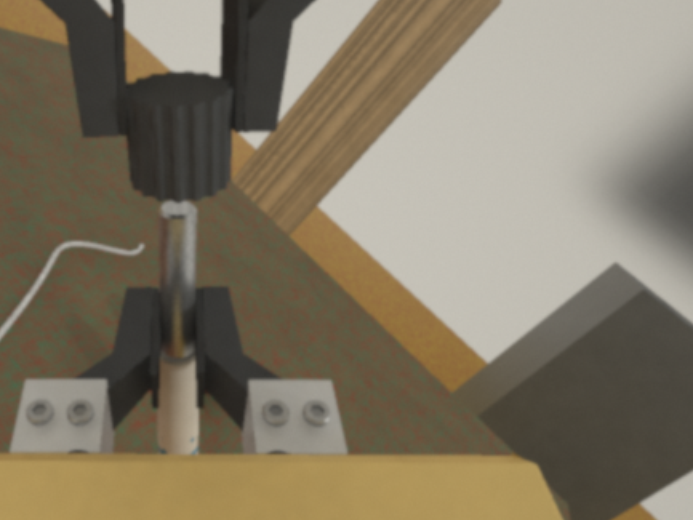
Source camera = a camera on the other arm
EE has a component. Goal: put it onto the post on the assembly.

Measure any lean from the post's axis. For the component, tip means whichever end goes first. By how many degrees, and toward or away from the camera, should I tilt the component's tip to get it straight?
3 degrees, toward the camera.
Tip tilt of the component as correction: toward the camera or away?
As correction, the tip should be tilted 3° toward the camera.
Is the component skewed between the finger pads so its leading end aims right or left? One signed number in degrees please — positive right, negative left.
+4
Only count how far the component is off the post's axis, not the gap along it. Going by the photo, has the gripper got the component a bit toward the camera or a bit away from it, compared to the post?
A bit toward the camera, 7.3 mm.
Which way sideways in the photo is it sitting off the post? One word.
right
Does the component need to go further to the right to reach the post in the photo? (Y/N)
N
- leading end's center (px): [180, 178]
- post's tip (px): [177, 207]
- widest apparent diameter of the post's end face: 32 px
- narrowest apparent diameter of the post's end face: 14 px
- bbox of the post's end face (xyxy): [161, 200, 193, 214]
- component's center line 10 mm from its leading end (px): [179, 132]
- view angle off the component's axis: 63°
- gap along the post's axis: 10.4 mm
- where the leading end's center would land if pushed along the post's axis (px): [180, 222]
